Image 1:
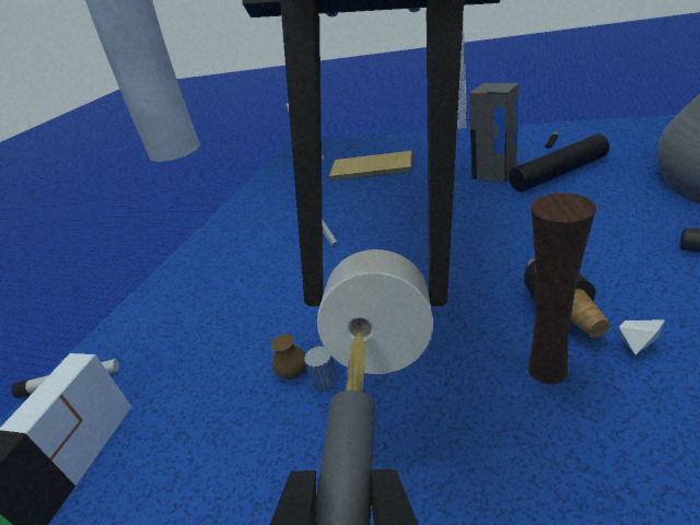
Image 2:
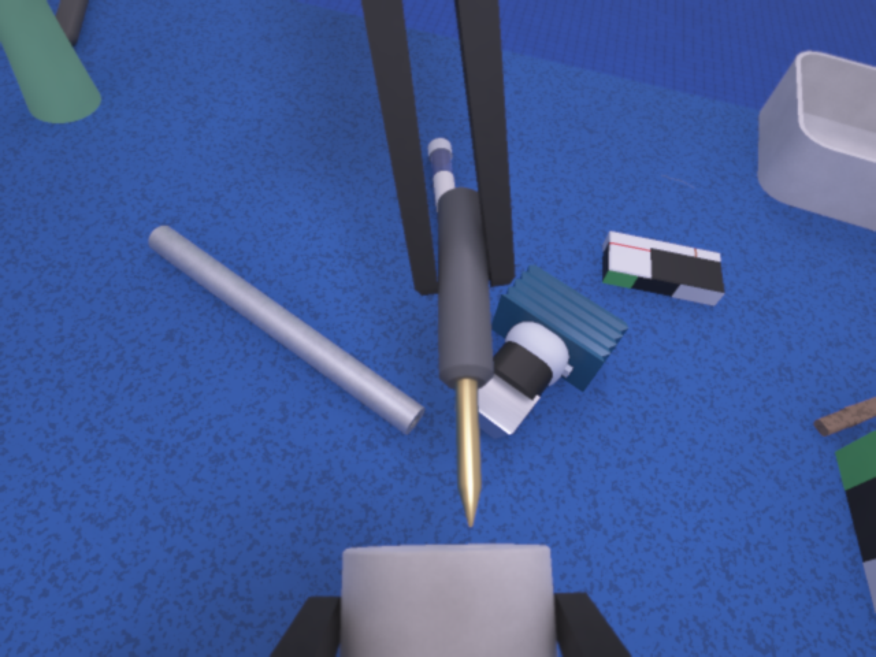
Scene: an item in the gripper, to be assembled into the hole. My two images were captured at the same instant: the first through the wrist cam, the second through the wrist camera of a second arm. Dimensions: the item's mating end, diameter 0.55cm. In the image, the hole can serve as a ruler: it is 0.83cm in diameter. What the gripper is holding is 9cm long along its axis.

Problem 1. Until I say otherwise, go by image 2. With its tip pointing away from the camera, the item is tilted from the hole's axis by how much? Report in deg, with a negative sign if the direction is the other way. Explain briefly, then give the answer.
If it were straight, the item would be seen about 90° from end-on
It's seen about 100° from end-on
Its tail end leans 100 - 90 = 10° away from the camera, so its tip points towards the camera
=> -10

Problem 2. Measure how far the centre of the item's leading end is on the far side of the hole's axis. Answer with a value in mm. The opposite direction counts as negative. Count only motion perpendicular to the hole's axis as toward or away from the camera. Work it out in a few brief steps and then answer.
Image 2: tip at [470, 526], hole at [471, 546]
Image 1: tip at [359, 331], hole at [360, 329]
Let g be the gap along the axis, d the offset away from image 2's camera, and s the offset to the right in image 2
s ≈ 0.0 mm
In image 2 it looks 4.0 mm out along the axis: 1.0 g + 0.03 d = 4.0
In image 1 it looks 0.6 mm out along the axis: 0.5 g + 0.86 d + 0.08 s = 0.6
Solving: g = 4.0 mm, d = -1.7 mm
=> -1.7
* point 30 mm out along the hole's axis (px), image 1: [354, 377]
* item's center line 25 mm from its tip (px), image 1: [354, 382]
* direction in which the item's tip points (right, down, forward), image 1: [0.08, -0.51, 0.86]
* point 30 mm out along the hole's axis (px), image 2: [466, 406]
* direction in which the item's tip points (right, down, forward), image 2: [0.00, 0.88, -0.48]
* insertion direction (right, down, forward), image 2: [0.02, 0.94, -0.33]
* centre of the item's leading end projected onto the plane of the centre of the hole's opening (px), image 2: [471, 546]
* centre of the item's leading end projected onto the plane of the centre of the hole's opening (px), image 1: [360, 325]
